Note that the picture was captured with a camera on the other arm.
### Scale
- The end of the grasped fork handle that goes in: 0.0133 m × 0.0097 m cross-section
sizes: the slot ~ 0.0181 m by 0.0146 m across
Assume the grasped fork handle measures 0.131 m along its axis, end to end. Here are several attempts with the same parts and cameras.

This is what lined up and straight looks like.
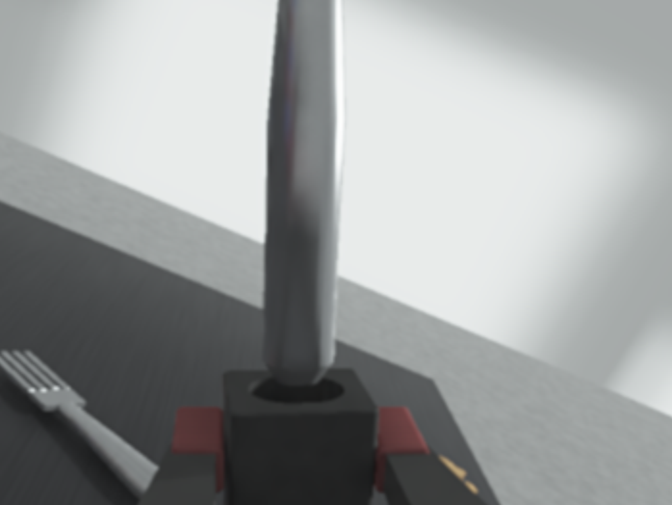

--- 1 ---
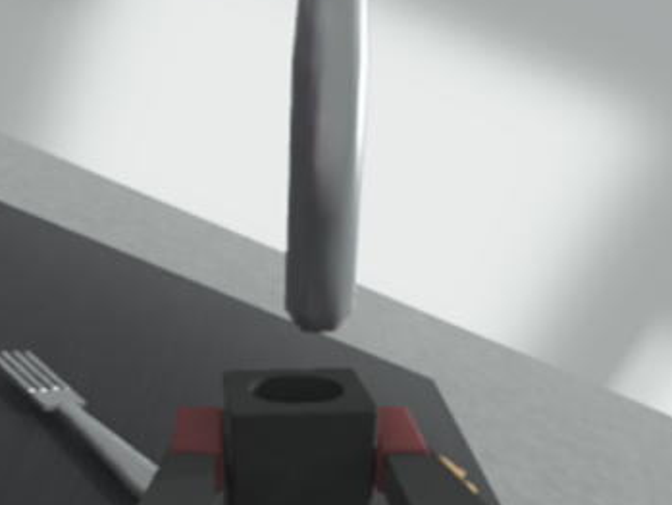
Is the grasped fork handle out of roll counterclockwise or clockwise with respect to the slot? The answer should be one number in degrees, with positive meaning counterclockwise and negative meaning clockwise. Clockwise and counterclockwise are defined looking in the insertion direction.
+3.7
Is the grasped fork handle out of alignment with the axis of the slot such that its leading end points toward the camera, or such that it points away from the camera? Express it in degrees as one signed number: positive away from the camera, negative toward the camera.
0.0
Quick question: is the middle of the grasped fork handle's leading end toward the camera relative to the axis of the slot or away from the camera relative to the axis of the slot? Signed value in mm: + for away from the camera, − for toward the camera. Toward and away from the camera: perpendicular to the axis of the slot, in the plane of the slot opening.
+4.9
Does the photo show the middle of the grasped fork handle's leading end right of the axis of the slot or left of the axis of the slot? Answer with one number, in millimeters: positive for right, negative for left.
+3.6
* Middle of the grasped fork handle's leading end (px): (318, 328)

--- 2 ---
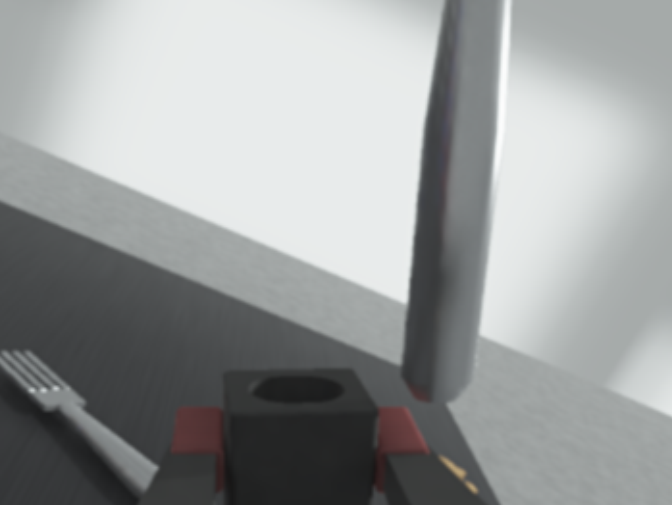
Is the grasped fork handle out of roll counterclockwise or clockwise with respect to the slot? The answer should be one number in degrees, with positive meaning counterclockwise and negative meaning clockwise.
+2.3
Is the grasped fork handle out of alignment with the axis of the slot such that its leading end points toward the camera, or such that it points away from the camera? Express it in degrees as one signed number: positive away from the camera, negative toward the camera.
-1.6
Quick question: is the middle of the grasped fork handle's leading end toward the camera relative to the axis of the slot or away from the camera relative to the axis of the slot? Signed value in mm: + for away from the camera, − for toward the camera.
-0.4
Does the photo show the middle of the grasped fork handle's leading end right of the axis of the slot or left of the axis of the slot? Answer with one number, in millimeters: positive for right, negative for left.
+25.4
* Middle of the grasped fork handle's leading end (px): (434, 397)

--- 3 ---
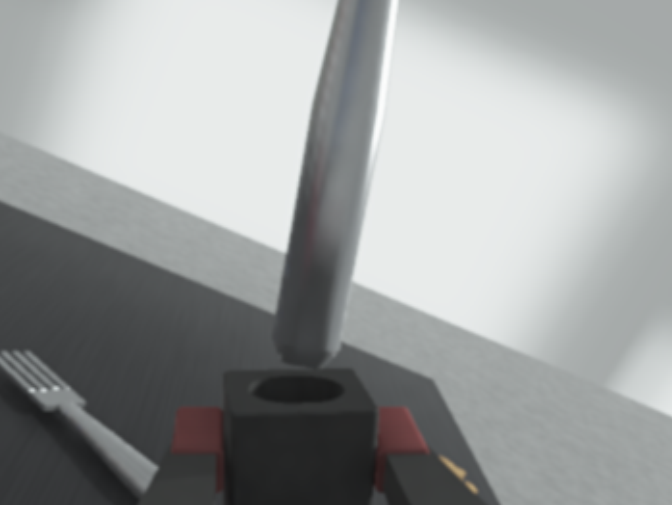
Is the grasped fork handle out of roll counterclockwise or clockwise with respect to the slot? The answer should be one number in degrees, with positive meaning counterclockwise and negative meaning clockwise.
-2.5
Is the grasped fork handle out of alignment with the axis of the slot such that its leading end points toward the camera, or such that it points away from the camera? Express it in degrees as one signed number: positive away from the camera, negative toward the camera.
-7.7
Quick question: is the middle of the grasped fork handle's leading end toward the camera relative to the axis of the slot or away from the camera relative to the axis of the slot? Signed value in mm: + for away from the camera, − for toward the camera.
+4.2
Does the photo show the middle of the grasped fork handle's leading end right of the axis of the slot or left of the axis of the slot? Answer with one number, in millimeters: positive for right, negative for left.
+0.8
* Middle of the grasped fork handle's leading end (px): (301, 363)

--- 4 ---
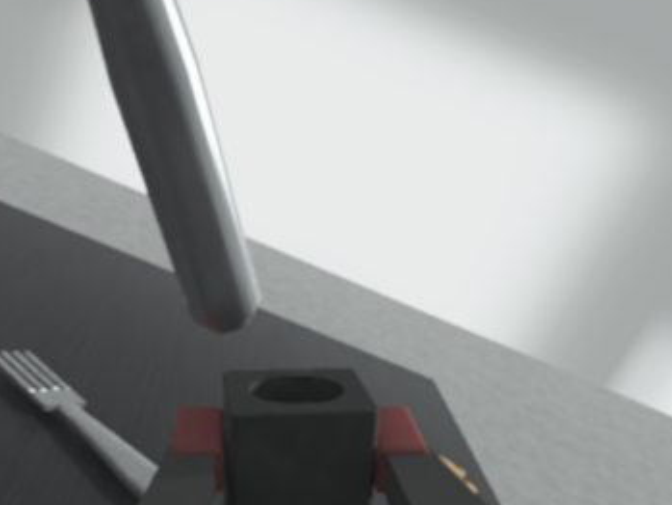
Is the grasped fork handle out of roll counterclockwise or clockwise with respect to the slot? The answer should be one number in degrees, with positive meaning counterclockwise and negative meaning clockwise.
0.0
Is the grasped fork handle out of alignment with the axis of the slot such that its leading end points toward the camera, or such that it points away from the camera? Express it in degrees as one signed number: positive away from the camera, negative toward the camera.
+22.6
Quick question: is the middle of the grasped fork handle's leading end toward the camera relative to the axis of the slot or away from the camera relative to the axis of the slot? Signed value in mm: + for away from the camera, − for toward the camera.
-1.5
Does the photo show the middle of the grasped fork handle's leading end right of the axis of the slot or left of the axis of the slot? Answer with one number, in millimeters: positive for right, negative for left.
-12.6
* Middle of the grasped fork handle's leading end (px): (229, 322)

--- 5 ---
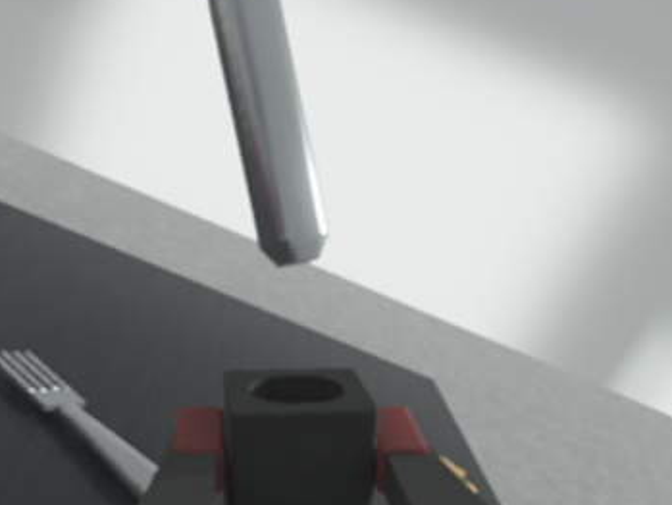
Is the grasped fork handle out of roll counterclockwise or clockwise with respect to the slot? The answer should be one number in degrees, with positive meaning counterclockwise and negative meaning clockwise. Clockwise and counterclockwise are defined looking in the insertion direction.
+19.1
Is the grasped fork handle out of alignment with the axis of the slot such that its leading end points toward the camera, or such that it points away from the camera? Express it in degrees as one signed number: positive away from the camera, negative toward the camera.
-16.4
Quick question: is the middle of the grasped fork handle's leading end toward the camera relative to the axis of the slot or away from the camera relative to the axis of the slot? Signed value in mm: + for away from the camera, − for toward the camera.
+1.9
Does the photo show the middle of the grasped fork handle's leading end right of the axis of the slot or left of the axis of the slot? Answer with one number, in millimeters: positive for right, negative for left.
-0.4
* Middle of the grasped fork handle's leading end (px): (298, 263)
